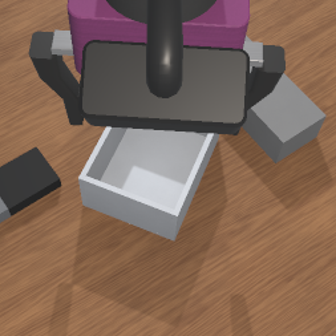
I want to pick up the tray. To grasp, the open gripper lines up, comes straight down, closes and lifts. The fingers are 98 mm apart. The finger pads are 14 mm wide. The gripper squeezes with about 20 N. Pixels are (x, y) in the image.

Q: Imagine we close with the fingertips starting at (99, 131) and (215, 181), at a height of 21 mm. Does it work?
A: Yes.
